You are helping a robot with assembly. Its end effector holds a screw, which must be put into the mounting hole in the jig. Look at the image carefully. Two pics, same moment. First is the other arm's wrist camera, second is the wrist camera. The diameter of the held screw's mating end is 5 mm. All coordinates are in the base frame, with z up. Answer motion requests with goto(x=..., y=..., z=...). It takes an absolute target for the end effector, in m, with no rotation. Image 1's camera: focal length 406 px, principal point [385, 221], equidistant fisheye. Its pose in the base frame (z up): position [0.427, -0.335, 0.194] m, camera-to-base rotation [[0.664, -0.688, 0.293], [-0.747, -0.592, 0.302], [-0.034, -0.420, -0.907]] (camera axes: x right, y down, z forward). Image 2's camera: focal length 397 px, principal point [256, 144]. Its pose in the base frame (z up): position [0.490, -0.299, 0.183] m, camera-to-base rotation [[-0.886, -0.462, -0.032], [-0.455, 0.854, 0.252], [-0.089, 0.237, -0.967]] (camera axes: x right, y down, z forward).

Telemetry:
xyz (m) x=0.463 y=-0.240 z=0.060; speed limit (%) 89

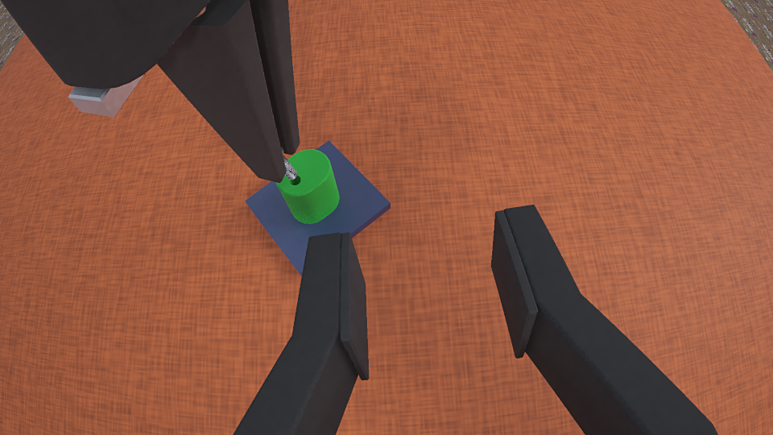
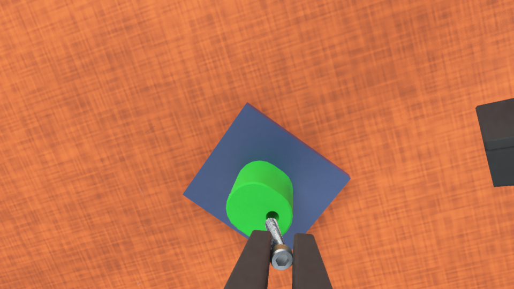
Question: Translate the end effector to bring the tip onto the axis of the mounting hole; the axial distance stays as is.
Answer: goto(x=0.463, y=-0.241, z=0.060)
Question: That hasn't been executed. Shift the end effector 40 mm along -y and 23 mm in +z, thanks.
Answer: goto(x=0.463, y=-0.280, z=0.083)
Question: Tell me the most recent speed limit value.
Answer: 89%
